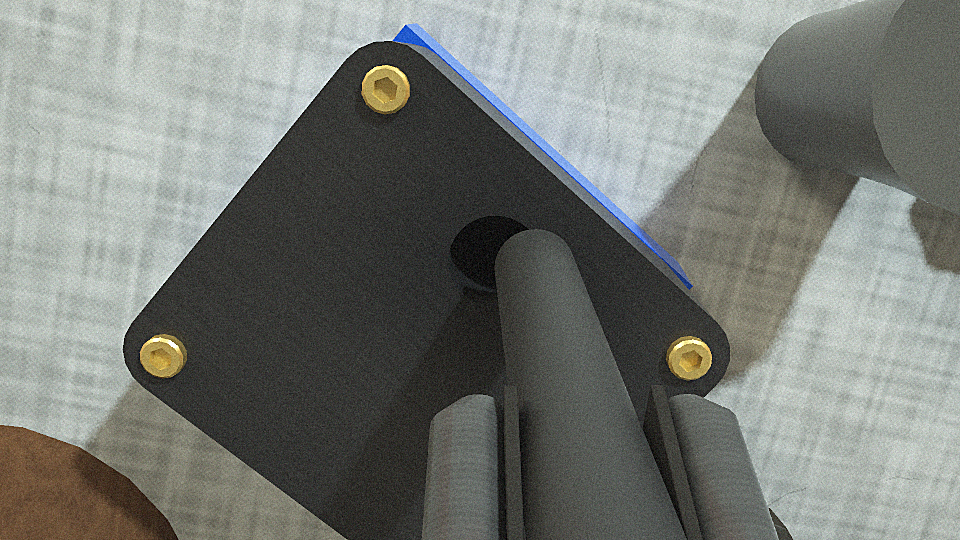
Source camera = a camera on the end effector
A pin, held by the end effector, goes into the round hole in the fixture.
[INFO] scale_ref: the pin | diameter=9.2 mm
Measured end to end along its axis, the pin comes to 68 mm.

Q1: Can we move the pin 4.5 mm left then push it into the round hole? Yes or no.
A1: No. Tilt the pin's rear end 5 degrees up in the image, pivoting on its tip. Then make that move, and slide it straight in.
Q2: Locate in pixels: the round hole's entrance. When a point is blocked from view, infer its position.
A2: [494, 261]
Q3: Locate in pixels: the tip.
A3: [533, 263]
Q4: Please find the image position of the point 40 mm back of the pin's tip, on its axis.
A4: [584, 462]
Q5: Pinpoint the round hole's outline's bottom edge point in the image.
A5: [494, 306]
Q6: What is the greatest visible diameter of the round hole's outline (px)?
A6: 93 px
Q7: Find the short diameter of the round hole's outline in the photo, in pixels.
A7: 90 px
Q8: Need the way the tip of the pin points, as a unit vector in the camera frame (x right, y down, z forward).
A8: [-0.03, -0.35, 0.93]
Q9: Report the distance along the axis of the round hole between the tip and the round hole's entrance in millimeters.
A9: Can't tell exactly from nearly end-on: roughly 0 to 7 mm. A look from the side would settle it.
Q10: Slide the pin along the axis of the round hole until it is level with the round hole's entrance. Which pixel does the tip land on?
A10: [532, 258]
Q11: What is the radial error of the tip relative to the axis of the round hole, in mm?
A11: 4.5 mm
